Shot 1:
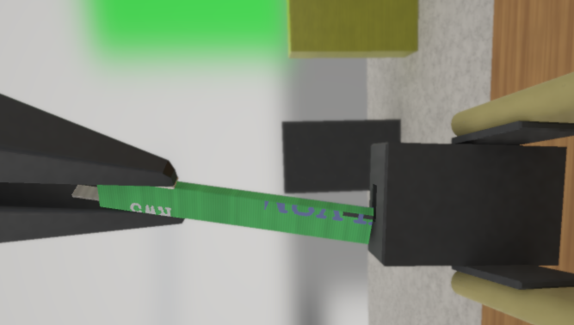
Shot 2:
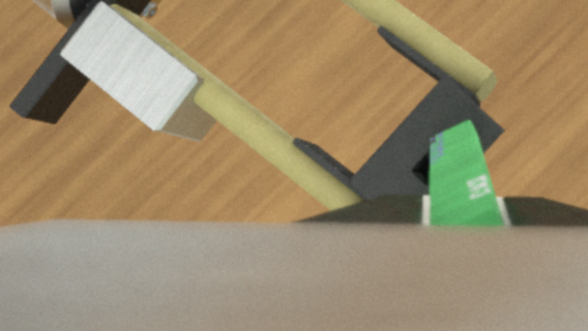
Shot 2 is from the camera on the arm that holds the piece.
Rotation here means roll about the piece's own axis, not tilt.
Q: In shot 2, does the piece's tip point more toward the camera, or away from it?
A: away
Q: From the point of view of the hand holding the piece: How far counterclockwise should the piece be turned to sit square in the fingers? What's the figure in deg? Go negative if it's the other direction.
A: -27
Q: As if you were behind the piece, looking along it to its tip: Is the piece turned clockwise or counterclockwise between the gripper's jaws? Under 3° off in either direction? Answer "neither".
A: counterclockwise
